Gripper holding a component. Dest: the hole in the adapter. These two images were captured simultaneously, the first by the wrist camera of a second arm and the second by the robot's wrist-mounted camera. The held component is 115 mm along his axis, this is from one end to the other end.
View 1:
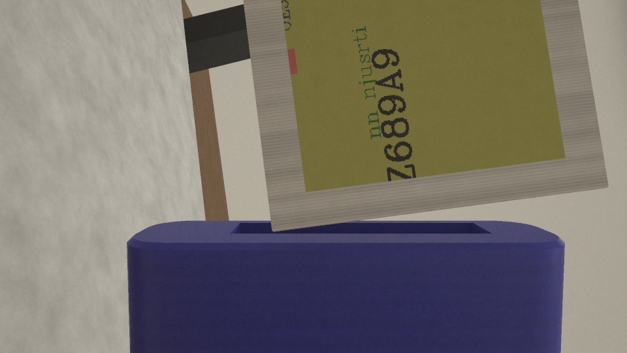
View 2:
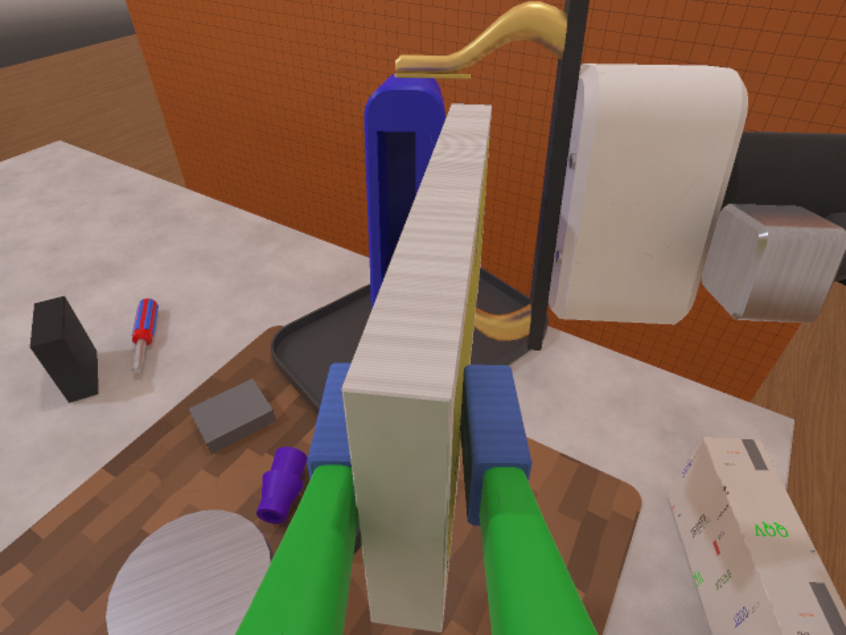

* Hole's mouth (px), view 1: (358, 227)
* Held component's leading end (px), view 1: (432, 209)
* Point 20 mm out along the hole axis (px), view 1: (359, 126)
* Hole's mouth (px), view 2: (397, 211)
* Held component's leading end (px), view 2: (467, 188)
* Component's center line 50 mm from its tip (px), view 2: (451, 273)
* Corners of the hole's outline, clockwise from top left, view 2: (376, 131), (415, 131), (415, 281), (381, 281)
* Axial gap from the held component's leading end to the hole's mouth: 6.9 mm
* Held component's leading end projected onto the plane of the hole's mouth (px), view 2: (466, 183)
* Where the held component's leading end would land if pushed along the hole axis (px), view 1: (431, 253)

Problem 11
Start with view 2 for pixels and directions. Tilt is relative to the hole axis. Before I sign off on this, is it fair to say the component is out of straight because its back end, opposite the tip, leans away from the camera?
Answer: Yes

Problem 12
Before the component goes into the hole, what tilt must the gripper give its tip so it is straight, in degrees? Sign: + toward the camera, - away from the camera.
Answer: -7°

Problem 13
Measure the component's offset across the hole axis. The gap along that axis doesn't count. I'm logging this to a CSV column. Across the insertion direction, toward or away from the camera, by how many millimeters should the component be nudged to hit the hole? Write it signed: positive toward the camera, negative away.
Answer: -8.7

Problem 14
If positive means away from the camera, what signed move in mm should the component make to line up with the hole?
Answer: +8.7 mm

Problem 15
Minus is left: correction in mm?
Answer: -22.0 mm

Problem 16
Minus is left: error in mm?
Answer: 22.0 mm

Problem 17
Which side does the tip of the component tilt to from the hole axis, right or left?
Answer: Right

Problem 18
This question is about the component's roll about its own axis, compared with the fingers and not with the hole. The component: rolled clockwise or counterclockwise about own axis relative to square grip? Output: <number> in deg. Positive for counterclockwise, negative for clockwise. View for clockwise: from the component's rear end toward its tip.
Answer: +1

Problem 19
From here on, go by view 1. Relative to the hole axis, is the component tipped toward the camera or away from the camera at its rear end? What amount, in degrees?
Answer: Away, 6°

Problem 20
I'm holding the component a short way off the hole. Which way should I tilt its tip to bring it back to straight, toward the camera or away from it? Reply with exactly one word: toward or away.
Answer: away
